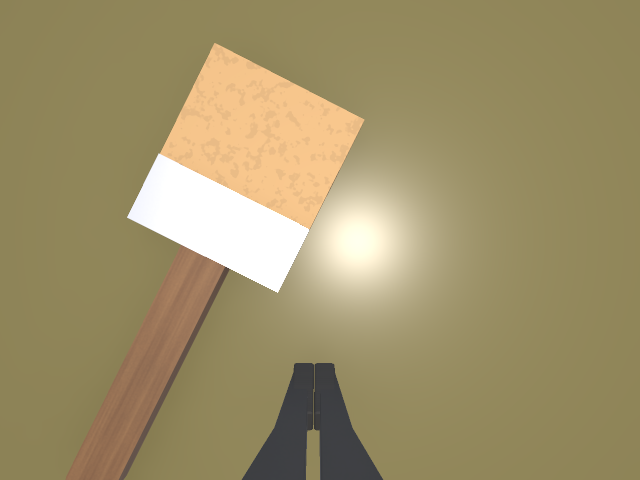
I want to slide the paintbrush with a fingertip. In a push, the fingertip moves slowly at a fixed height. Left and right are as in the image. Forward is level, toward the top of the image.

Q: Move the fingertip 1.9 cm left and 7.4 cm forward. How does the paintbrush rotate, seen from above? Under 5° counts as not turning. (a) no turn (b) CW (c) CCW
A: c
